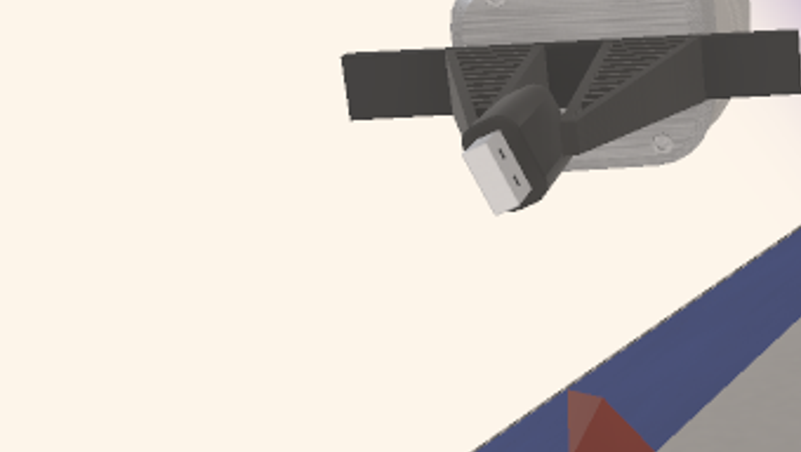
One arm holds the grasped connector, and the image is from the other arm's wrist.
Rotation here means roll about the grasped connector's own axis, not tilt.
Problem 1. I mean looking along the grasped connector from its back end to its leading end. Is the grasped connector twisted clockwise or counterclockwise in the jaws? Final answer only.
clockwise
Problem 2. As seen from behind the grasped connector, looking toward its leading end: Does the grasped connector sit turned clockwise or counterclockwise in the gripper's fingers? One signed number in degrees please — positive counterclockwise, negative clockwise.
-21
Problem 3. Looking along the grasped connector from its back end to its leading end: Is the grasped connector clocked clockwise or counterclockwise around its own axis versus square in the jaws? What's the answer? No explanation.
clockwise
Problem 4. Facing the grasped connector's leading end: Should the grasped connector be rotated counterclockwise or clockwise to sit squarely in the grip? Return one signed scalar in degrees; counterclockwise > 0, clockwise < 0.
-21
